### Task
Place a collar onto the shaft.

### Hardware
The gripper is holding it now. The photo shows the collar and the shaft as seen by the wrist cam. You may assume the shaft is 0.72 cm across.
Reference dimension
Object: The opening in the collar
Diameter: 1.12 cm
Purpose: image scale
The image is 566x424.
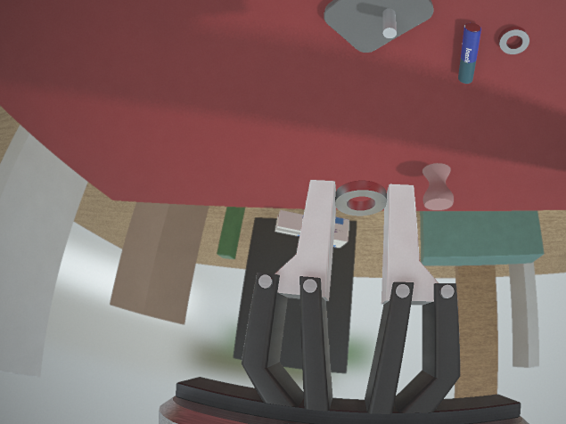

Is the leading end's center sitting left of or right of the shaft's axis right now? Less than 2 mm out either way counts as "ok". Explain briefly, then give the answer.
Leading end at [360, 194], shaft at [389, 33]
Gap along the axis ≈ 89.2 mm
Pushed straight on, it lands at [368, 48]
Its miss has a component of 21.6 px left
Scale that way ≈ 1.86 px/mm
Offset = 21.6 / 1.86 = 11.6 mm
Answer: left
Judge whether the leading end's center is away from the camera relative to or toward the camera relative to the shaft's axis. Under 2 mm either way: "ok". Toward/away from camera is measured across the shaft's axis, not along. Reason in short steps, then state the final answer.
Leading end at [360, 194], shaft at [389, 33]
Gap along the axis ≈ 89.2 mm
Pushed straight on, it lands at [368, 48]
Its miss has a component of 15.3 px away from the camera
Scale that way ≈ 1.44 px/mm
Offset = 15.3 / 1.44 = 10.6 mm
Answer: away
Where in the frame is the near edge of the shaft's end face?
[390, 27]
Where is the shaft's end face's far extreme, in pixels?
[389, 38]
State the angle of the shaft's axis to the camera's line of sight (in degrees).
36°
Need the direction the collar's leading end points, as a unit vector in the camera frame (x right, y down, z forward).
[-0.01, -0.83, 0.55]
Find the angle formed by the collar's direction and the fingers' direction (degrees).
10°
